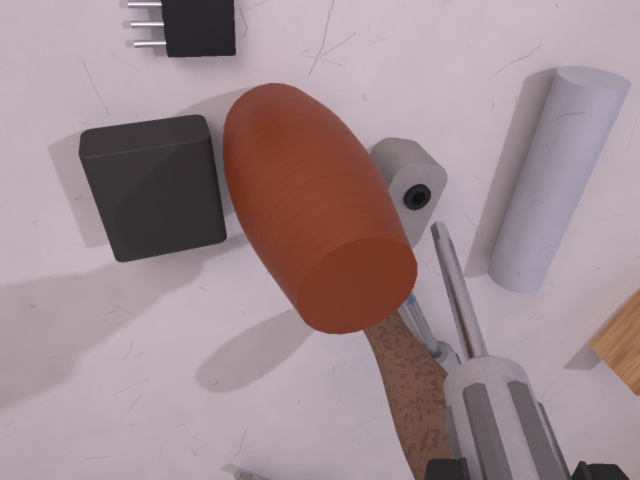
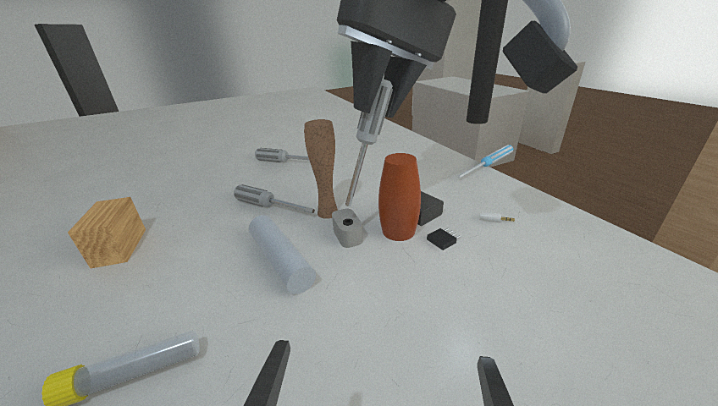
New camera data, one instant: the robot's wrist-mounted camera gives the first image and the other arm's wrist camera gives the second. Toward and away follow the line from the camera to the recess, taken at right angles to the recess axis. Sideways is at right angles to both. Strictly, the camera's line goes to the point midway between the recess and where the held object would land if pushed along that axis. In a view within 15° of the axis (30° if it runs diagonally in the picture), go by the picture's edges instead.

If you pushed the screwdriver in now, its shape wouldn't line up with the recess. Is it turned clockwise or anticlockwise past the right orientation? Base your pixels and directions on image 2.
It's turned anticlockwise past it.
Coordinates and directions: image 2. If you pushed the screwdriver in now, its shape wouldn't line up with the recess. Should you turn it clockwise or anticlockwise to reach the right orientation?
Turn it clockwise.
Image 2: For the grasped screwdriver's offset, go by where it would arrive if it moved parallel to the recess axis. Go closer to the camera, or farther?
Closer.
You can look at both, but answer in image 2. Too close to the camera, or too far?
Too far.
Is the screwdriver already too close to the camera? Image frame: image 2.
No
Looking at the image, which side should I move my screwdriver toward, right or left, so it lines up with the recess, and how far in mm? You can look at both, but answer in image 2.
Left, 1.1 mm
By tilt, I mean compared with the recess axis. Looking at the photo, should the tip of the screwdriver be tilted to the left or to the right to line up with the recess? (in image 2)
To the right.
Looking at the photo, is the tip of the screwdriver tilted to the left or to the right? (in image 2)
To the left.
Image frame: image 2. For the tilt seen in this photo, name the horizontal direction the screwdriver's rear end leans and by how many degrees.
Right, 18°
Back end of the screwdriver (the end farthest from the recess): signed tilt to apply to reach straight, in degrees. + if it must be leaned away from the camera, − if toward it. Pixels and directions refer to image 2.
-8°
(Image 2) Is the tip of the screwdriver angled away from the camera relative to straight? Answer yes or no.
no
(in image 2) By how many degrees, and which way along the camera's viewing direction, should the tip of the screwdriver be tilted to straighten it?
8° away from the camera
